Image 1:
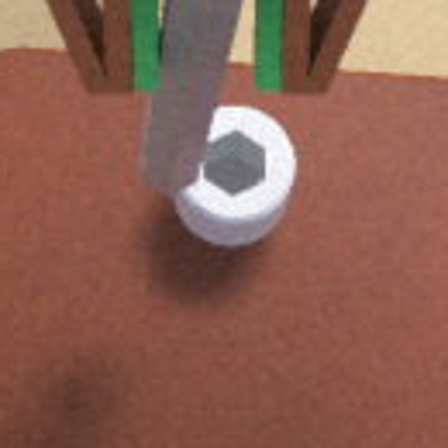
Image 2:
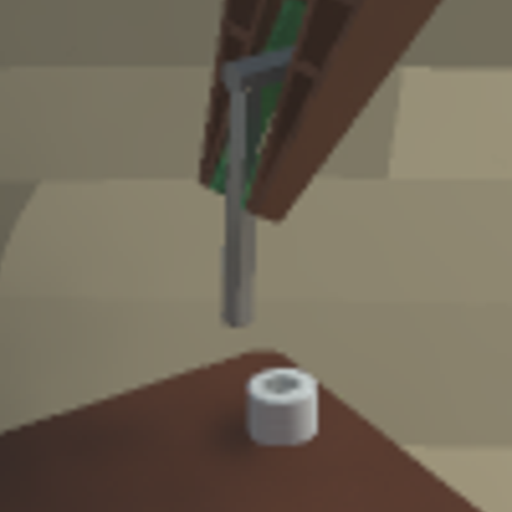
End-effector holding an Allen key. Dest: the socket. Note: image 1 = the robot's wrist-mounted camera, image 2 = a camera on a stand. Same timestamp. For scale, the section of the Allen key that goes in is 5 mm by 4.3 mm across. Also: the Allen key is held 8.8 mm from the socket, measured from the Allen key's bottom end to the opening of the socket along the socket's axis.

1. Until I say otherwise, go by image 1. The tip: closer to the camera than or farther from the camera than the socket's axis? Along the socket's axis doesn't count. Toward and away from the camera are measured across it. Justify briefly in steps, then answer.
Image 1: tip at (168, 167), socket at (234, 162)
Image 2: tip at (236, 320), socket at (281, 384)
Let g be the gap along the axis, d the offset away from image 1's camera, and s the offset to the right in image 1
s ≈ -5.1 mm
In image 1 it looks -1.1 mm out along the axis: 0.32 g + 0.95 d + 0.05 s = -1.1
In image 2 it looks 9.1 mm out along the axis: 0.88 g + 0.21 d - 0.43 s = 9.1
Solving: g = 8.8 mm, d = -3.8 mm
Answer: closer

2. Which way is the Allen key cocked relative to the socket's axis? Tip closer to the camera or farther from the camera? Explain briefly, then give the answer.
Tip at (168, 167)
20 mm back along its center line: (193, 48)
If it were straight, that would be at (172, 66)
The difference has a component of 20.6 px farther from the camera
At about 15.03 px/mm, that's 20.6 / 15.03 = 1.4 mm
Its back end leans asin(1.4 / 20) = 4° that way, so its tip points closer to the camera
Answer: closer

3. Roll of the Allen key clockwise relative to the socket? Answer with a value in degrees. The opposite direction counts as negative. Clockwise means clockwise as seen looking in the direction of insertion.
-3

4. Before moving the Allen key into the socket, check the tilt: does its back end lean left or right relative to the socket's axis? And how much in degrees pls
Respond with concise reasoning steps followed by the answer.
Tip at (168, 167)
20 mm back along its center line: (193, 48)
If it were straight, that would be at (172, 66)
The difference has a component of 18.0 px right
At about 15.69 px/mm, that's 18.0 / 15.69 = 1.1 mm
Its back end leans asin(1.1 / 20) = 3° that way, so its tip points left
Answer: right, 3°
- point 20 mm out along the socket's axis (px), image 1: (249, 68)
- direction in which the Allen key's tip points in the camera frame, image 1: [-0.10, 0.18, 0.98]
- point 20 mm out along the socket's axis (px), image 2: (274, 254)
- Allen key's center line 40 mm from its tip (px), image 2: (247, 60)
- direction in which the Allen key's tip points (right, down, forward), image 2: [-0.05, 0.96, 0.26]
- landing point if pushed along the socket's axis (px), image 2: (240, 377)
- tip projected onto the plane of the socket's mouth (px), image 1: (167, 203)

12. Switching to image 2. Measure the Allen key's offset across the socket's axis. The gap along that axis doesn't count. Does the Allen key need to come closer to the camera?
Yes.

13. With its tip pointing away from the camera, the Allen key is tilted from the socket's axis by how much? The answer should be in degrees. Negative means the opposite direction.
1

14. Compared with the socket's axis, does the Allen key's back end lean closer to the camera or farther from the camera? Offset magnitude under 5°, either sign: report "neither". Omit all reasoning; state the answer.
neither
